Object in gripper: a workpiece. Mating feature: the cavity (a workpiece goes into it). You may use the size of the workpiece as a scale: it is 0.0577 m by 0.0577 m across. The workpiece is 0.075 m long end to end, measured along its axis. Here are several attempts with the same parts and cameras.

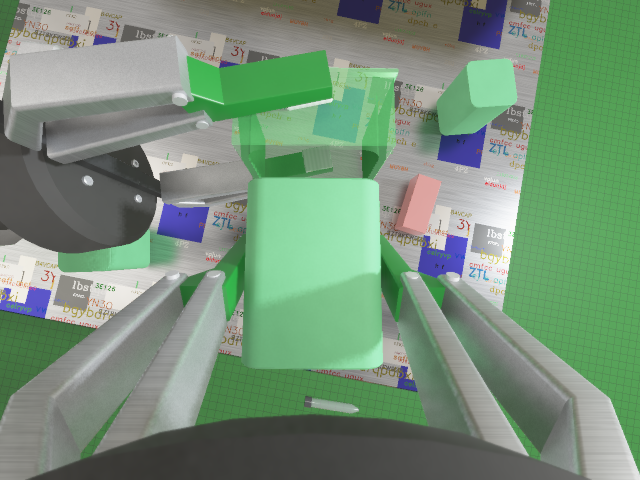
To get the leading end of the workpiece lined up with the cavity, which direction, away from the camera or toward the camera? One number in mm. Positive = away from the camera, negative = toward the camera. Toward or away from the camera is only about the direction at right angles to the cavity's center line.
0.0

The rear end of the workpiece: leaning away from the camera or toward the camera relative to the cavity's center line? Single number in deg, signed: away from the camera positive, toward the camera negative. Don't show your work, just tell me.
0.0

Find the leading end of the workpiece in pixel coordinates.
(313, 196)

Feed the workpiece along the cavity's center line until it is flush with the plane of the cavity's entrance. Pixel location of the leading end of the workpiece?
(313, 174)

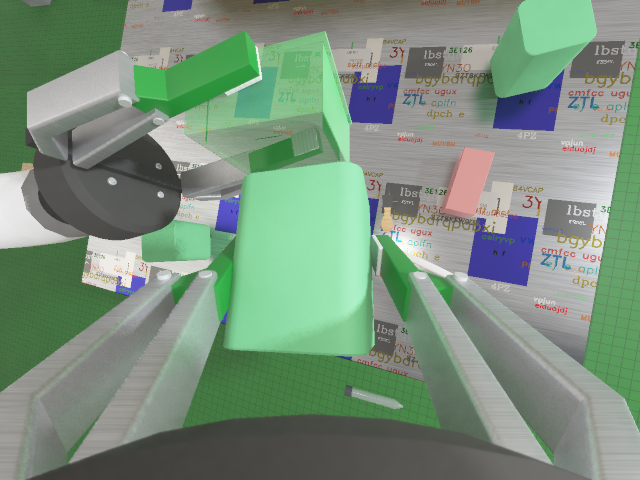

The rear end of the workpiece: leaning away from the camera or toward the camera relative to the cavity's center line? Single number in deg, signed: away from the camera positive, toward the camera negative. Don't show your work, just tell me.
-10.6

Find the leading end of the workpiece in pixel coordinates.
(311, 195)

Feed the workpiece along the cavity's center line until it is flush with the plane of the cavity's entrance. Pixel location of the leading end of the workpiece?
(312, 156)

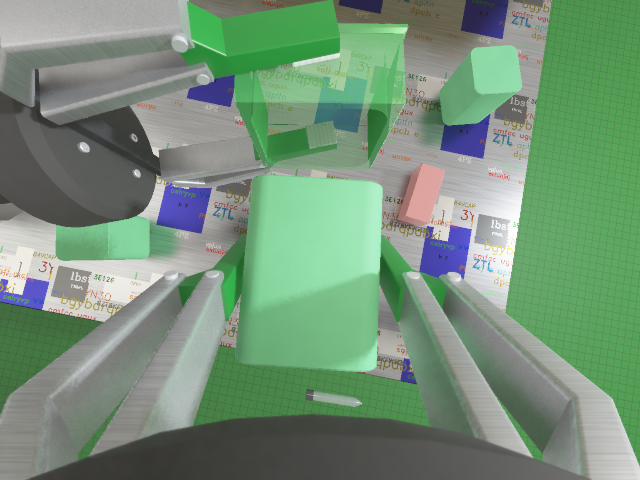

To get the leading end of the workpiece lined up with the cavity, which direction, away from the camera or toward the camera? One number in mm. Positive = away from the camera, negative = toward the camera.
-6.9

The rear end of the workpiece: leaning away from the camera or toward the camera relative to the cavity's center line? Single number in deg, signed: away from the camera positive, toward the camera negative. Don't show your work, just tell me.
-0.1

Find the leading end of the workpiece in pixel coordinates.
(316, 196)

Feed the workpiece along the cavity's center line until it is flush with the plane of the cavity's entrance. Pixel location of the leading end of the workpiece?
(316, 150)

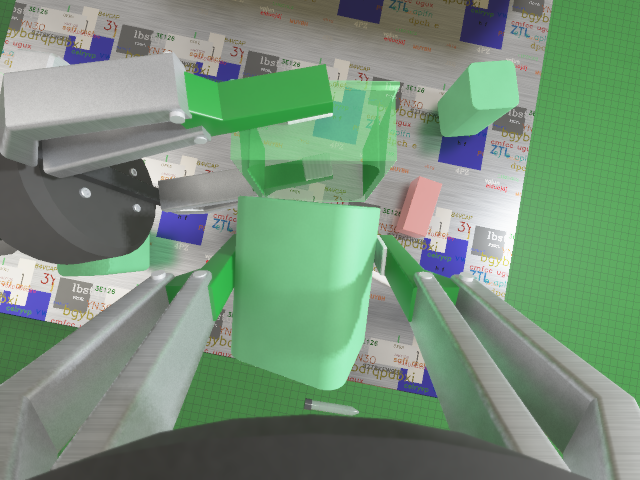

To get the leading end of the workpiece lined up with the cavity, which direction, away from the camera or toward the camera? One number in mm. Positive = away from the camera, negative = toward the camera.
5.4

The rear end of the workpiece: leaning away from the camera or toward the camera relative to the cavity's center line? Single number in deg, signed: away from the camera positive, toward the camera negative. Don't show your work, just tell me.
14.6

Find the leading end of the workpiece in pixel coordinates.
(315, 202)

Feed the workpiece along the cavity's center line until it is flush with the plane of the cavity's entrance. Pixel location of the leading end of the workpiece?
(315, 182)

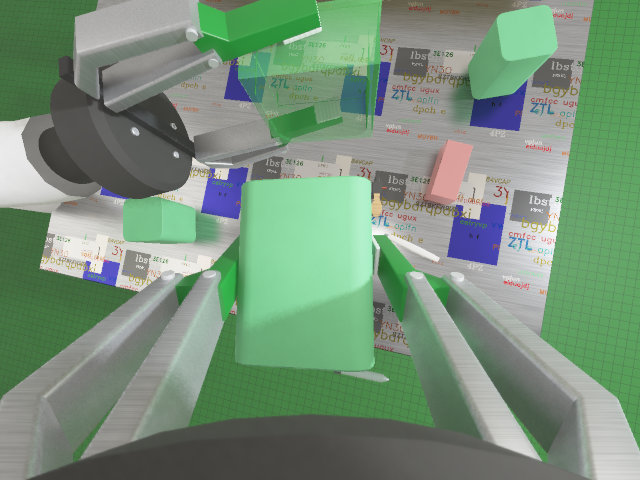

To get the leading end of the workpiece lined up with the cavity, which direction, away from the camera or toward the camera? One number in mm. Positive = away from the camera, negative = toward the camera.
9.5

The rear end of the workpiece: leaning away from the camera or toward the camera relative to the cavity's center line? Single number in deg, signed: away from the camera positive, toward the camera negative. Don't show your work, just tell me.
0.0

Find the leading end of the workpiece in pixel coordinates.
(311, 196)

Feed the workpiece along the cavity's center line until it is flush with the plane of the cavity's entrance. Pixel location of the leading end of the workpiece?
(312, 103)

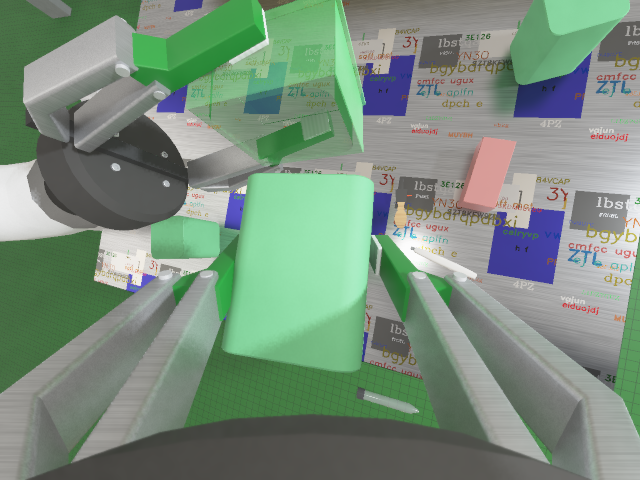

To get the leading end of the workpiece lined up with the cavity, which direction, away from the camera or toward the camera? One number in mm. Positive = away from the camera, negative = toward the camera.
-7.5

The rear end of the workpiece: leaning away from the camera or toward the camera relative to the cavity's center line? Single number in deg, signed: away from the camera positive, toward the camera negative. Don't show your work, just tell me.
-2.7

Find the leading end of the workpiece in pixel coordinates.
(317, 196)

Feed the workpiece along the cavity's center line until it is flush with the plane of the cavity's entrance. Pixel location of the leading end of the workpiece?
(317, 142)
